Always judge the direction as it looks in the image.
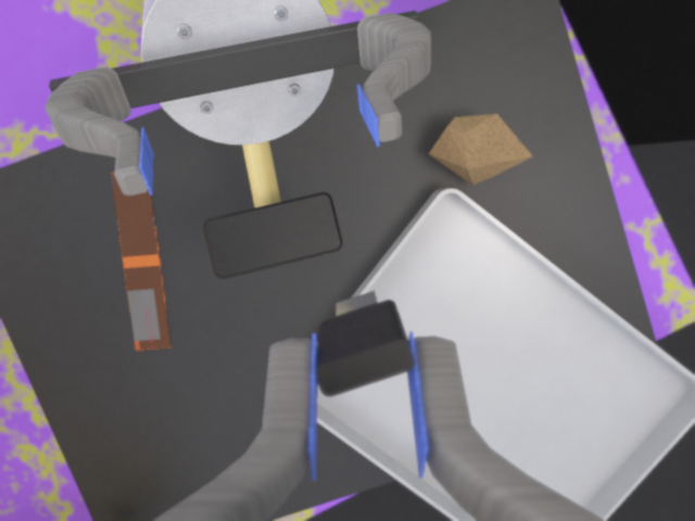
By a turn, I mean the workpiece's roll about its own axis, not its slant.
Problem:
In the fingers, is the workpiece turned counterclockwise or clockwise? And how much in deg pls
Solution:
Counterclockwise, 18°
